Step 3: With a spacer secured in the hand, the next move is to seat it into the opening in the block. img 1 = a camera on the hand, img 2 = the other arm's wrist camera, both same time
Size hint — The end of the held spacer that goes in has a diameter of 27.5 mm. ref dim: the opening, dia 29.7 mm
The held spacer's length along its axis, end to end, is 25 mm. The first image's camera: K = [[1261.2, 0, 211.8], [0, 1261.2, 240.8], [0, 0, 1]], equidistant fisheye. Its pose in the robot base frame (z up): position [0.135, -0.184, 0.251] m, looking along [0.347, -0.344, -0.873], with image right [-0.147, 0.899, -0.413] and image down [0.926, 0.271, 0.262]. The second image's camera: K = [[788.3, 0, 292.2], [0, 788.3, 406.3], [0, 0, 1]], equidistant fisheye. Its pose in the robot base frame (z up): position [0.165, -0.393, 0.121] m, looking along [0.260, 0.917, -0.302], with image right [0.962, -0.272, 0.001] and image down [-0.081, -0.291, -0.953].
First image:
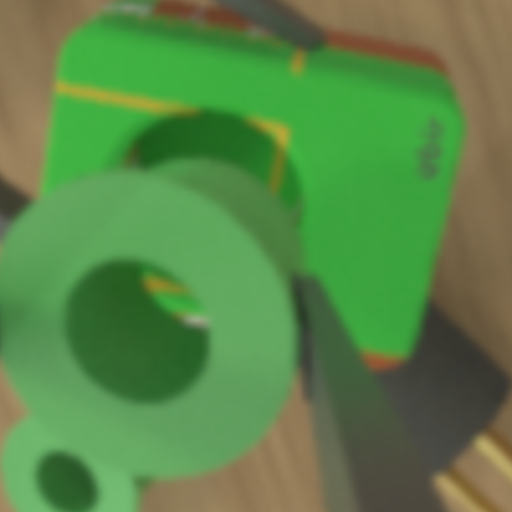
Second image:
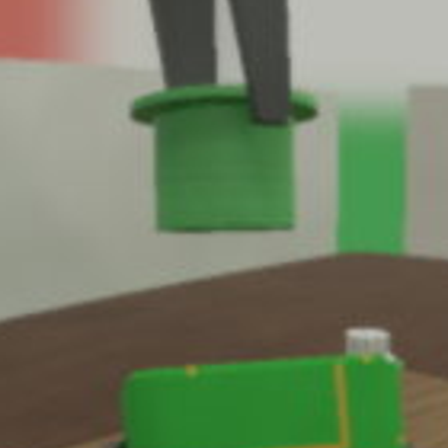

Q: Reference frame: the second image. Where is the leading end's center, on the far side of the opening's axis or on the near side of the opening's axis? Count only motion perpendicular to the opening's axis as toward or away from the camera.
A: Far side
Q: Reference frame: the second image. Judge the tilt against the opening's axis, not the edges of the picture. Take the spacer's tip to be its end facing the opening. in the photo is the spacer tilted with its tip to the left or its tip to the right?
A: left
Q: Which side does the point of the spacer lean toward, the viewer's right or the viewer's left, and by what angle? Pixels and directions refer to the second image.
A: The viewer's left, 4°
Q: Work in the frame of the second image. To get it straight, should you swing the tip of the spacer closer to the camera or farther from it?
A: closer
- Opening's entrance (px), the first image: [205, 206]
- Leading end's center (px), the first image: [203, 260]
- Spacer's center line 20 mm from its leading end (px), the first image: [150, 317]
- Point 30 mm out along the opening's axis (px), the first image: [179, 277]
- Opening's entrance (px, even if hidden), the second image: [250, 370]
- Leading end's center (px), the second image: [225, 229]
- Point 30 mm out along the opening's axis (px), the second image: [237, 216]
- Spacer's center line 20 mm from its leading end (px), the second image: [224, 129]
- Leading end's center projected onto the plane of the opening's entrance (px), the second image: [236, 372]
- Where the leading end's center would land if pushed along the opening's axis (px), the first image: [224, 196]
